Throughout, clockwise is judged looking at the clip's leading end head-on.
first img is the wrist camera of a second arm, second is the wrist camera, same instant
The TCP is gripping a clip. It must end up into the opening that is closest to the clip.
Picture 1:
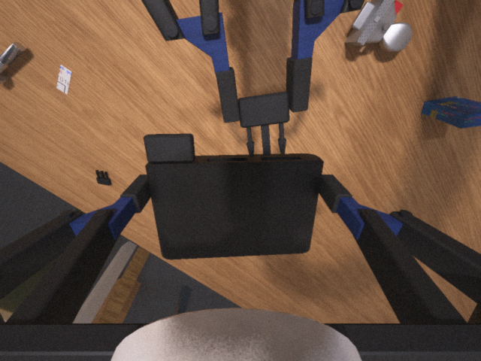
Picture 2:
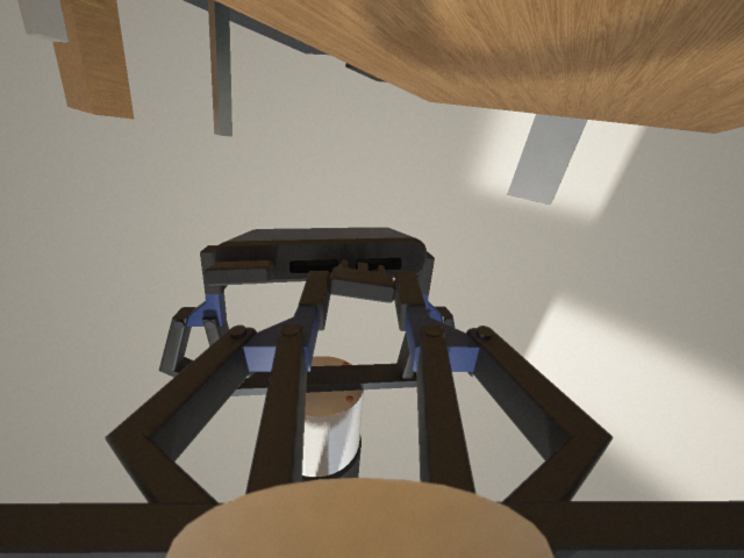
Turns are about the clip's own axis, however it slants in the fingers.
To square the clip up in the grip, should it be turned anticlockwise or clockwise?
clockwise
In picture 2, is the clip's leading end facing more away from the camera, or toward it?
away
